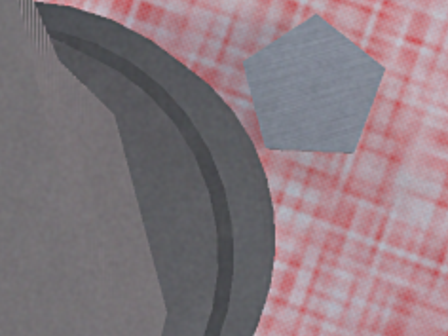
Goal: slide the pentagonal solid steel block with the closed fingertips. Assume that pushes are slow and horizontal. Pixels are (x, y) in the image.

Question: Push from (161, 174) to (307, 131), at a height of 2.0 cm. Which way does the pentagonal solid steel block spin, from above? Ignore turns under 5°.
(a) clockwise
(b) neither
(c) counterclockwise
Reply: c
